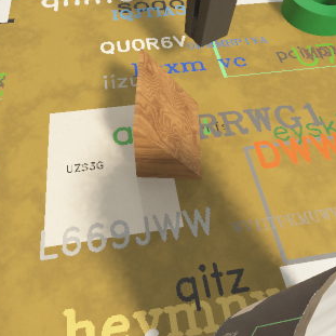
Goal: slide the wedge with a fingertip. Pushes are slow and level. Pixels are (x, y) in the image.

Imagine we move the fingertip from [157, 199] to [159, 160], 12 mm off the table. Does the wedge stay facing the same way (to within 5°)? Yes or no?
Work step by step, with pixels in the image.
In the image, it goes mostly up.
The center of mass is at [161, 123]. Projected to the push's height, it's at [160, 128].
The push's line passes through the center of mass.
Pushing up, through the center of mass, slides it with almost no turn.
Answer: Yes
